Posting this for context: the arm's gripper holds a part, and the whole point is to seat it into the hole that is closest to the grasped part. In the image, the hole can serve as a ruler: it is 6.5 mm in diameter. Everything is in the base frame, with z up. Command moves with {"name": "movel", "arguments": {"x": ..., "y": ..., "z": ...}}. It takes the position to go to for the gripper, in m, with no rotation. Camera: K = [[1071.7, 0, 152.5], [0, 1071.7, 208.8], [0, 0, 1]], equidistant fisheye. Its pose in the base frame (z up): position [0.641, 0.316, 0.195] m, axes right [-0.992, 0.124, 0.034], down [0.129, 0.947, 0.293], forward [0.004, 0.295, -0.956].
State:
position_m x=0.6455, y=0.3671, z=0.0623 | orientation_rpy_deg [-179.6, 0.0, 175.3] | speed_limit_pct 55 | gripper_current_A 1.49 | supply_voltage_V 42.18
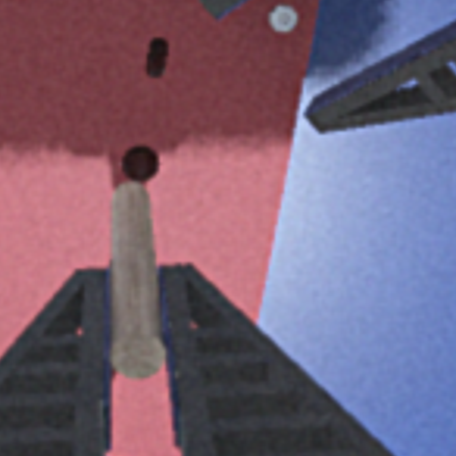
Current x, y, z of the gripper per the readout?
x=0.6455, y=0.3671, z=0.0623
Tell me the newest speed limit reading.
55%
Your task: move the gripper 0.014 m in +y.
{"name": "movel", "arguments": {"x": 0.6455, "y": 0.3811, "z": 0.0623}}
